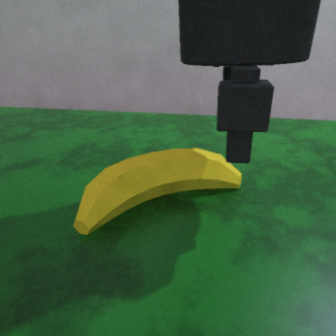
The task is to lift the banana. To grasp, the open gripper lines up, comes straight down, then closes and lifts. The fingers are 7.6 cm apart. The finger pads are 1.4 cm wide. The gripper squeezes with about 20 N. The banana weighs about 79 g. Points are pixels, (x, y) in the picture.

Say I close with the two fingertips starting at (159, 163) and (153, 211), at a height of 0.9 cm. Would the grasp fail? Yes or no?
No
